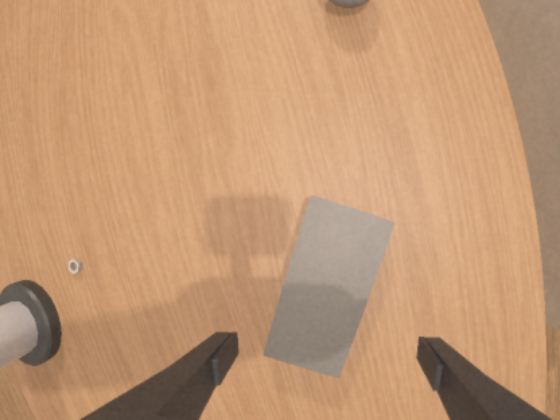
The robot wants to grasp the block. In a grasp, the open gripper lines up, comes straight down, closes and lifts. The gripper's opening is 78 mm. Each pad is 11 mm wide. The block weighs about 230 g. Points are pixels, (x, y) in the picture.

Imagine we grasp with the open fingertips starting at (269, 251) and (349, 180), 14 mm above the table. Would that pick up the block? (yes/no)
no
